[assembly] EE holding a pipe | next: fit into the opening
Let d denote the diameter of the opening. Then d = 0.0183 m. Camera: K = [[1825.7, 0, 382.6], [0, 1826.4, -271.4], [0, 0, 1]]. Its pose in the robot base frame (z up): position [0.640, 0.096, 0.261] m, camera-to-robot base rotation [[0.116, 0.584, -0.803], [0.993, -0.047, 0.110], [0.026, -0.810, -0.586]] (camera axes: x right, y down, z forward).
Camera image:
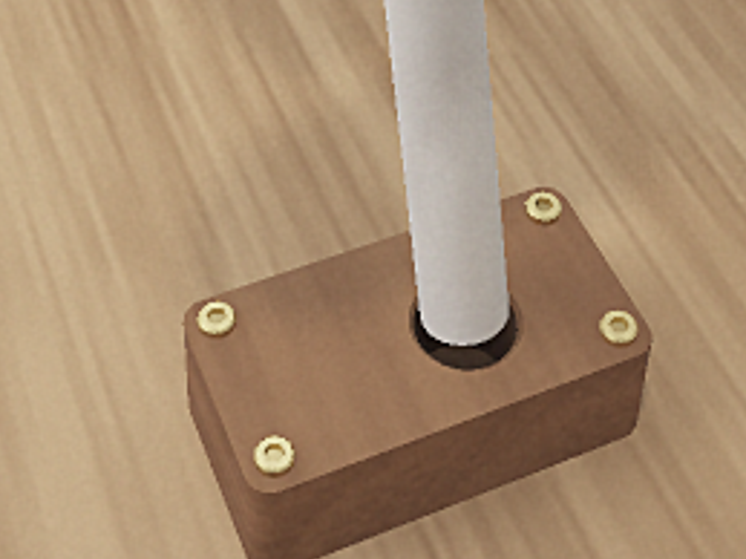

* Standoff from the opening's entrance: 1.6 mm

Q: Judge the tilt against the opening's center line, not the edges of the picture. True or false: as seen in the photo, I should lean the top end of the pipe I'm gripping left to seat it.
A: False

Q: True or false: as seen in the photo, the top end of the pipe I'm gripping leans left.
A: True
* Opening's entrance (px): x=465, y=321

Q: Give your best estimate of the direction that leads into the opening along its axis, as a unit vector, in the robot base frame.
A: [0.00, 0.00, -1.00]

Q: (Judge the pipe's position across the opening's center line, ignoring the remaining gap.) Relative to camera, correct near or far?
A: Near

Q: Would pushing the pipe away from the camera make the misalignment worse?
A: Yes
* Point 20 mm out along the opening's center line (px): x=472, y=247

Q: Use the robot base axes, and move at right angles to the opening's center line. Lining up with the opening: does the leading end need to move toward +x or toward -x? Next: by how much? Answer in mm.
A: +x, 1.0 mm
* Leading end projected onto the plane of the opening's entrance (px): x=464, y=316

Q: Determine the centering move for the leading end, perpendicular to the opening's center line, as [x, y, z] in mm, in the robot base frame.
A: [1.0, 0.1, 0.0]

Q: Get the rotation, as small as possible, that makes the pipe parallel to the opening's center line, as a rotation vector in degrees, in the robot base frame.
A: [-6, 9, 0]

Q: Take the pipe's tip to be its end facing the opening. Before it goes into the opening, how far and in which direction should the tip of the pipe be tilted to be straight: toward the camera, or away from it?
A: 7° away from the camera
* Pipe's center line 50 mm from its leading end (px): x=442, y=85
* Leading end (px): x=464, y=311
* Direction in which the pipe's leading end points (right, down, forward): [0.09, 0.88, 0.47]
